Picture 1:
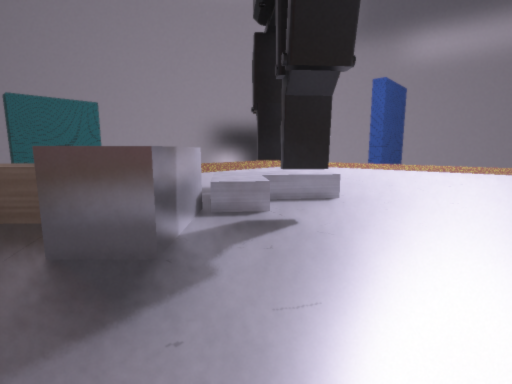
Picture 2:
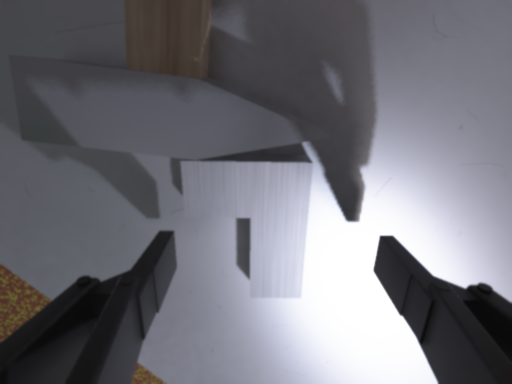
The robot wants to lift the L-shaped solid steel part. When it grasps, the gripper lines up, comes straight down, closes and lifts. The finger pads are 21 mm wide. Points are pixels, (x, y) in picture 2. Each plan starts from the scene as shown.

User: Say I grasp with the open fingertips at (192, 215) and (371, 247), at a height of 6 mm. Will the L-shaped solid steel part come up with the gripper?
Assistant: No

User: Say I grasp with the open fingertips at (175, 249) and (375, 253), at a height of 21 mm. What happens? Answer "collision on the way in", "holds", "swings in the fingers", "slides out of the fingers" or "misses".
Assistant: misses

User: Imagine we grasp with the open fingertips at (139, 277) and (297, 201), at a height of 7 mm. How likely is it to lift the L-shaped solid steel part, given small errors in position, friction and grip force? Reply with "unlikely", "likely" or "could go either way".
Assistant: unlikely
